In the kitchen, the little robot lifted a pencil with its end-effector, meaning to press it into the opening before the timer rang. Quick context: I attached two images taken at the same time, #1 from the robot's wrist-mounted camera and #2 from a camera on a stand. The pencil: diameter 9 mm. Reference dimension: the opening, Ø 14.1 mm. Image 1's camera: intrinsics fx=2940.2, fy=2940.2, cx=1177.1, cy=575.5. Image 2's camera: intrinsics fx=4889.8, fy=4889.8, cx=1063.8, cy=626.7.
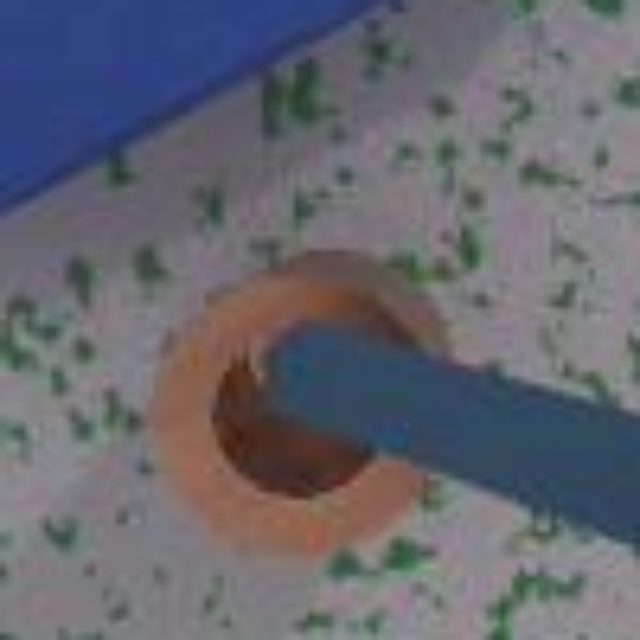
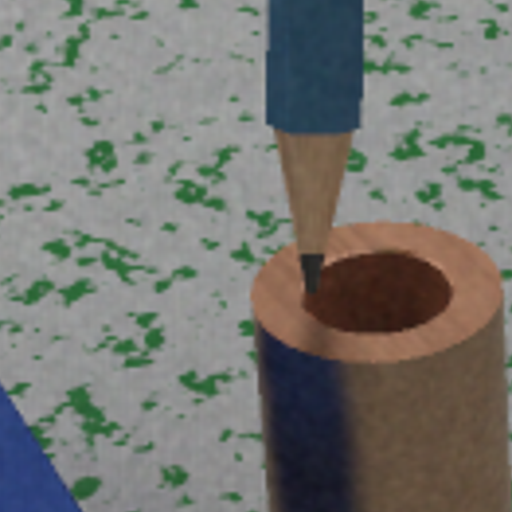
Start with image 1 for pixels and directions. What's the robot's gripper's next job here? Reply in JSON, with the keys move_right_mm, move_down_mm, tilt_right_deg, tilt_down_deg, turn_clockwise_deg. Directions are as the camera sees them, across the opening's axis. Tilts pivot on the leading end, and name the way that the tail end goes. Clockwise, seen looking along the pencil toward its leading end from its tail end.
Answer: {"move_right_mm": 3.4, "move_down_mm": 5.8, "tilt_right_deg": -21, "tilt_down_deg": -1, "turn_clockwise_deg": 0}
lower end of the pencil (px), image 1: (251, 352)
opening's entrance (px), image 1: (298, 417)
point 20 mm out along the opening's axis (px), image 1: (278, 444)
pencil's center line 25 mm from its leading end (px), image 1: (346, 384)
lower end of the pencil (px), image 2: (311, 293)
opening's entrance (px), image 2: (377, 290)
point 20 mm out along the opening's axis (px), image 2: (365, 113)
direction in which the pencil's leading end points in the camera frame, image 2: [-0.06, 0.96, 0.29]
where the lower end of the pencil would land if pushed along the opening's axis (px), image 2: (312, 308)
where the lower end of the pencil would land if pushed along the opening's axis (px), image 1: (253, 350)
